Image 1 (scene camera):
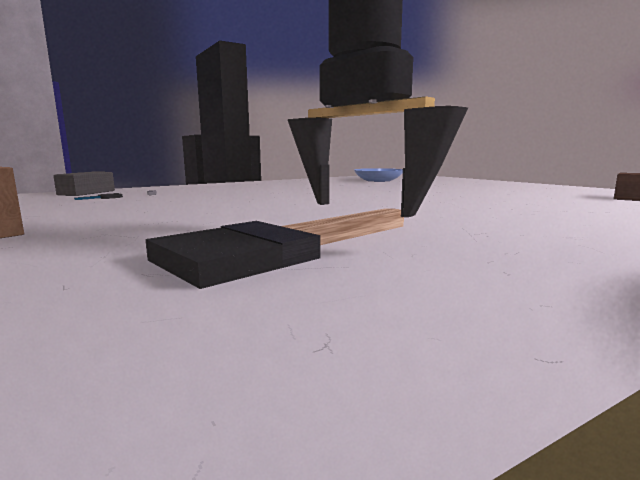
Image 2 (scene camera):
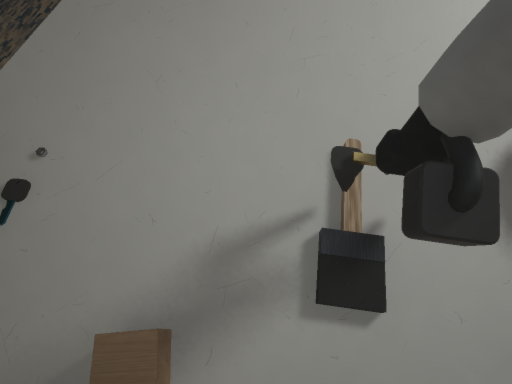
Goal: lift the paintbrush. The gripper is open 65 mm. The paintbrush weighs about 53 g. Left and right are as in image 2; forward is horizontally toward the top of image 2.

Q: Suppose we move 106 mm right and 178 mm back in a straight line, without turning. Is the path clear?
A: No.
